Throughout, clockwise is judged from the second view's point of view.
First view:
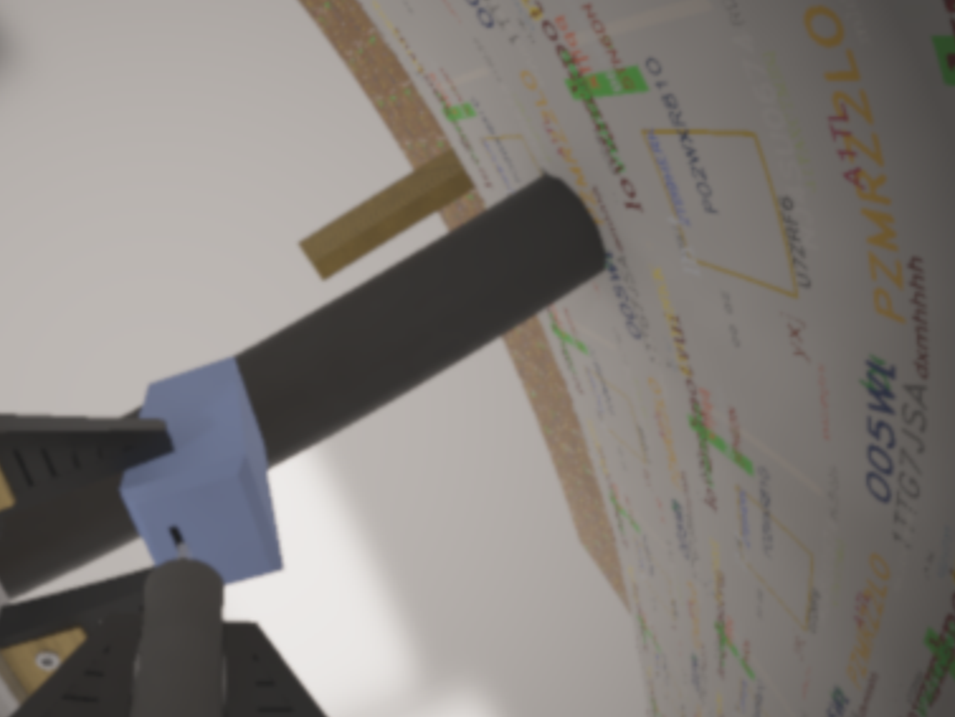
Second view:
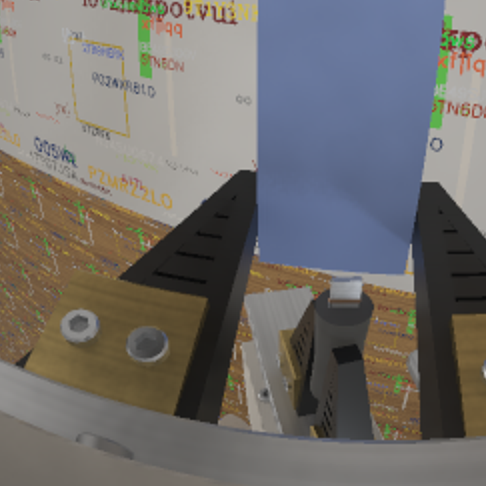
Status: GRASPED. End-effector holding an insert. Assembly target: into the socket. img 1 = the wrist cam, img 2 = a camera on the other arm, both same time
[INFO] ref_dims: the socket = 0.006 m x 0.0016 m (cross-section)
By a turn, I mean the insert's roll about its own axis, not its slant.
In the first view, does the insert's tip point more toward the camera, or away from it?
Away
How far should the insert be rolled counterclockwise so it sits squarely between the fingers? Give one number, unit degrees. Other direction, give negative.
14
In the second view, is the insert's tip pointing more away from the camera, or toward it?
Toward
